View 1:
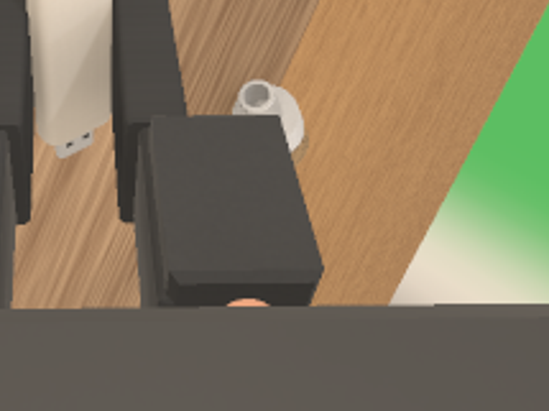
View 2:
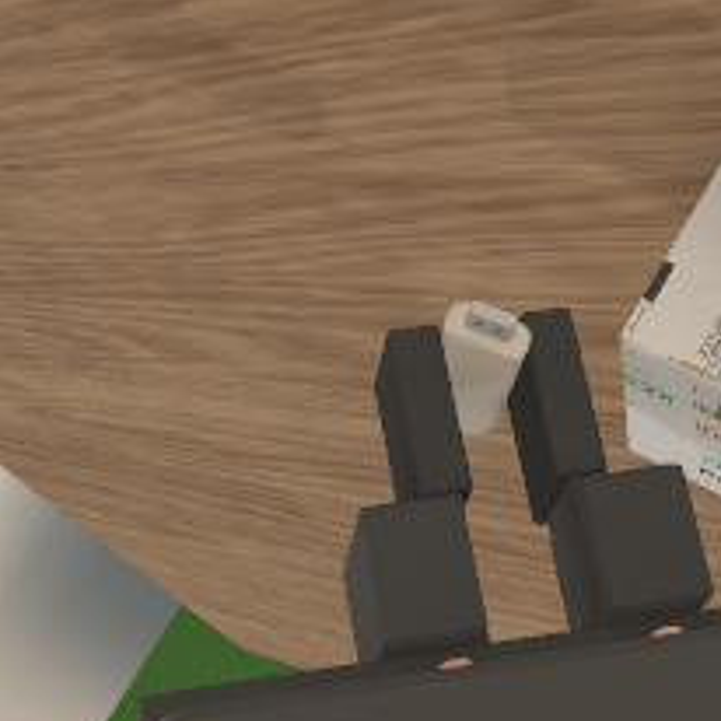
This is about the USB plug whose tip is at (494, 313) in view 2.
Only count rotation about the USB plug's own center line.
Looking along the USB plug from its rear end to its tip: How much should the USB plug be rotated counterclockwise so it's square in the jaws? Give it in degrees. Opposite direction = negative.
-31
